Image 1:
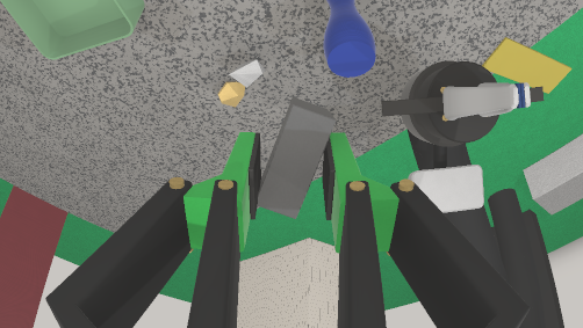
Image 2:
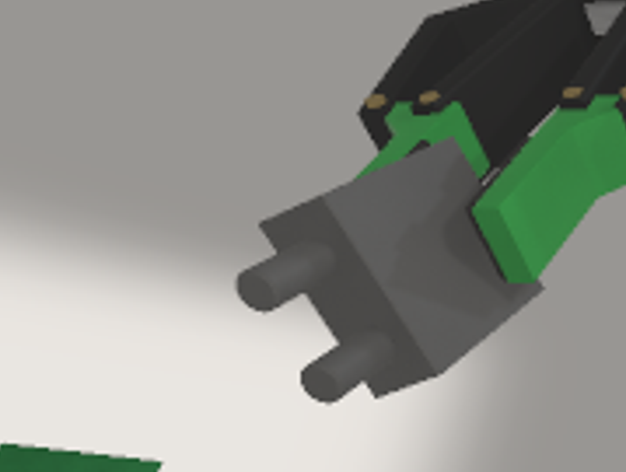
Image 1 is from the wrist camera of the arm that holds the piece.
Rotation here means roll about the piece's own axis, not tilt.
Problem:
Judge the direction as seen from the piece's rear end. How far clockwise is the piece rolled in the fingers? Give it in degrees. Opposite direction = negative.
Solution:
19.8
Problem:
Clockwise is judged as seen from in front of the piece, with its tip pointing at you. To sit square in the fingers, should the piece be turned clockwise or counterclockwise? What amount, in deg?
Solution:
19.8° clockwise
